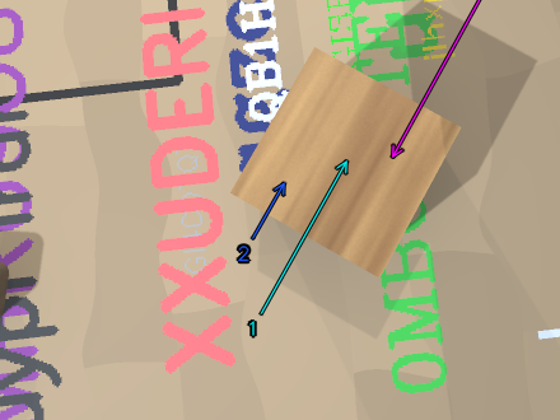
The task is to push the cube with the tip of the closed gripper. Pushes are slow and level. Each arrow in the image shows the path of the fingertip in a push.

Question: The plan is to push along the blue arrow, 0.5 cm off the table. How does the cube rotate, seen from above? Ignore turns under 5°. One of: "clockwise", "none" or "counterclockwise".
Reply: clockwise
